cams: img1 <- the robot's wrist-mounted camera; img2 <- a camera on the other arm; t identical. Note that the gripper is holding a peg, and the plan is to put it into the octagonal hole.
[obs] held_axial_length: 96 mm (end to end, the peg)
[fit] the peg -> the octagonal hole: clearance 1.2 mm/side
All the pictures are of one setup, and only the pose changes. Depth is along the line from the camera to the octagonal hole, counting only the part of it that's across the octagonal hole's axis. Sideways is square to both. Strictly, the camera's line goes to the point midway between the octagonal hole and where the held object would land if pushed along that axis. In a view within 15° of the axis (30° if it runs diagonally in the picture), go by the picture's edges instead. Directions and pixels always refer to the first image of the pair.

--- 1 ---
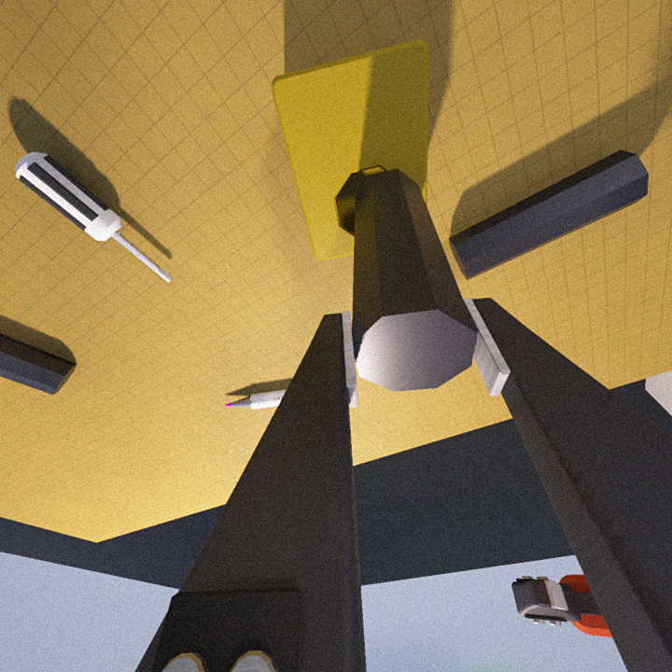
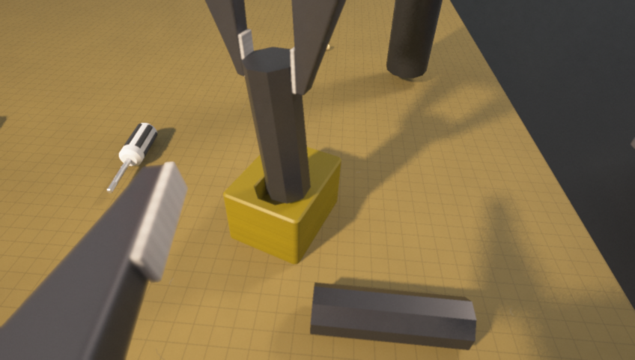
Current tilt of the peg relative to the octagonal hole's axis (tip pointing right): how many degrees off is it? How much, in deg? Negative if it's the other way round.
5
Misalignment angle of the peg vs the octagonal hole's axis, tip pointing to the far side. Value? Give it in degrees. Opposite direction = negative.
-2
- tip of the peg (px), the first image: (387, 204)
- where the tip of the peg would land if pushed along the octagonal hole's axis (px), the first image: (386, 201)
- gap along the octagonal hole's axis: 3 mm

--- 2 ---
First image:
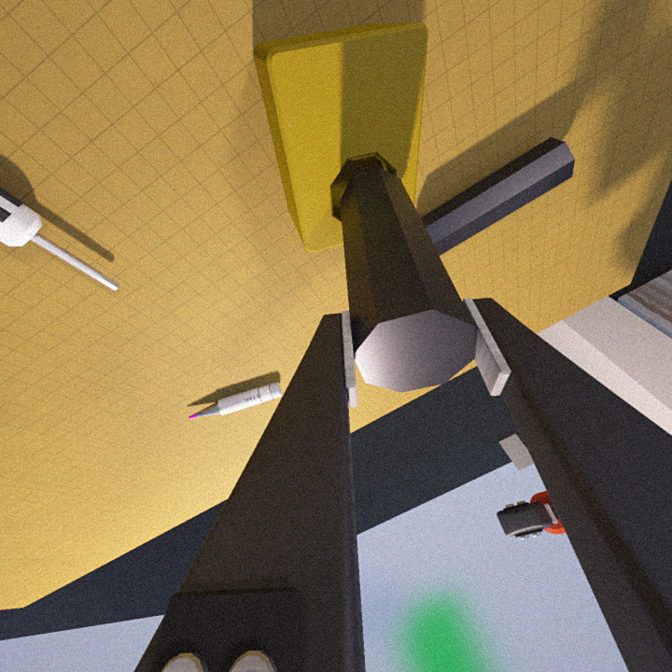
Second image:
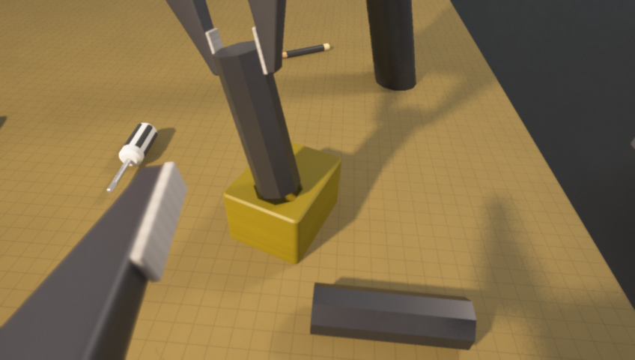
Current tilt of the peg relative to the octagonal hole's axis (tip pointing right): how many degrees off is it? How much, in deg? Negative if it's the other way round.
15
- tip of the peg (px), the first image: (372, 202)
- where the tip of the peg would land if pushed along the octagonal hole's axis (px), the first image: (368, 198)
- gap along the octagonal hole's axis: 5 mm

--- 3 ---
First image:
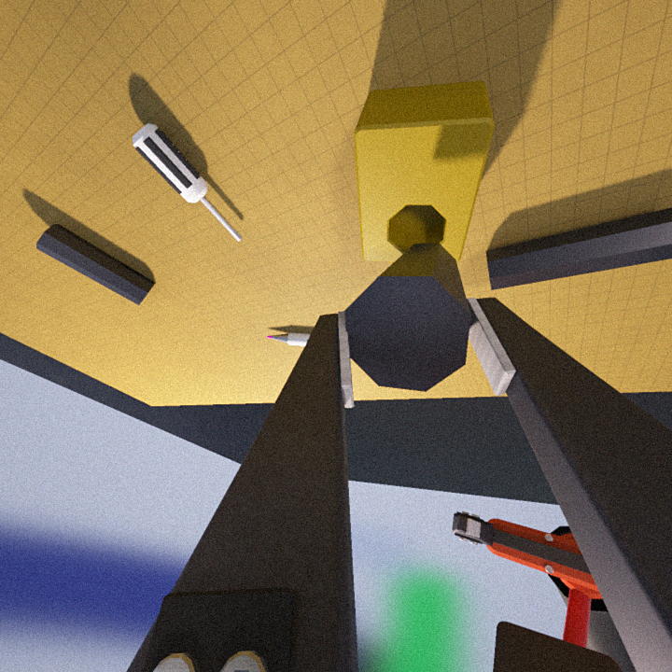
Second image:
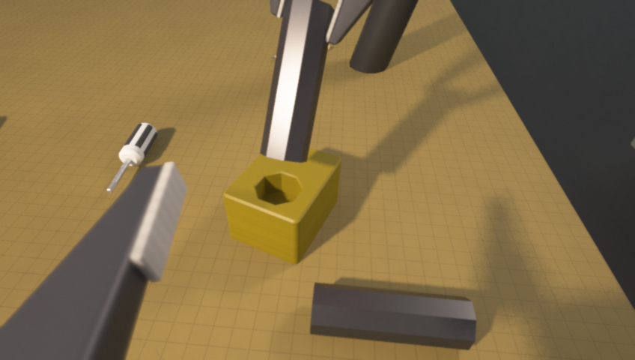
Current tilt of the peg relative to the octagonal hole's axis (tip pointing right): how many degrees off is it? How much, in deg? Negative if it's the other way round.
3
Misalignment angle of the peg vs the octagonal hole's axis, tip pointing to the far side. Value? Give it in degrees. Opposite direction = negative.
33
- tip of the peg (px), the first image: (425, 272)
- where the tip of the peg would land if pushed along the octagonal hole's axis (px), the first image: (427, 234)
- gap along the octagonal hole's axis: 31 mm

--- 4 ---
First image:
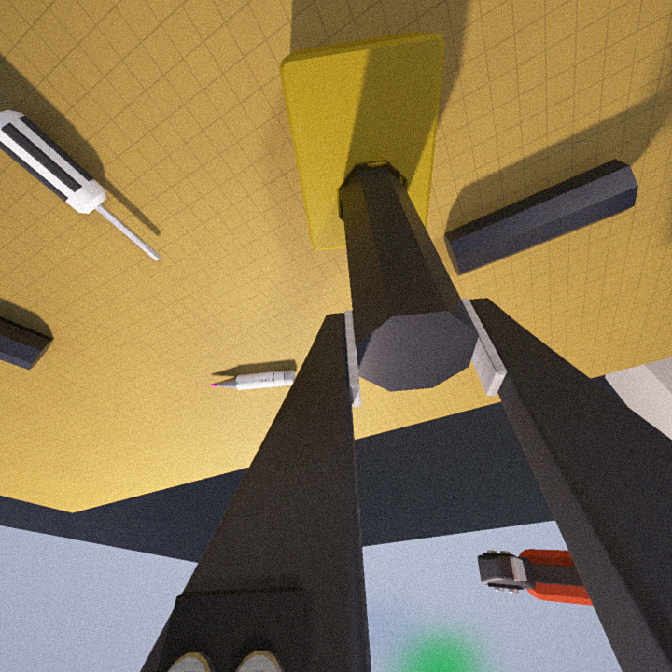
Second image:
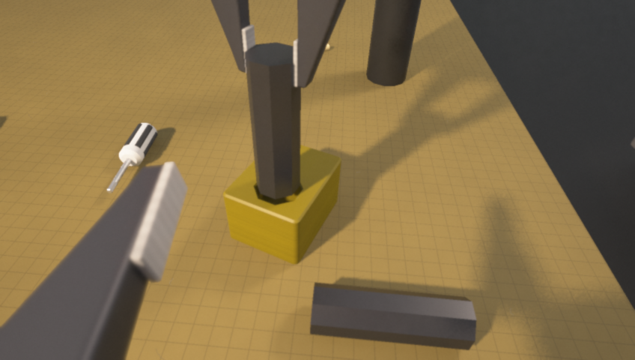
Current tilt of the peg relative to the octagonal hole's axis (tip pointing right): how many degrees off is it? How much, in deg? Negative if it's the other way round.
0
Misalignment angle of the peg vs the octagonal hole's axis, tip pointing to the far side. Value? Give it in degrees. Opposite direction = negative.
0
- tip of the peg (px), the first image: (372, 202)
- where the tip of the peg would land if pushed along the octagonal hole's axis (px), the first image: (371, 199)
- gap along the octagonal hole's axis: 4 mm
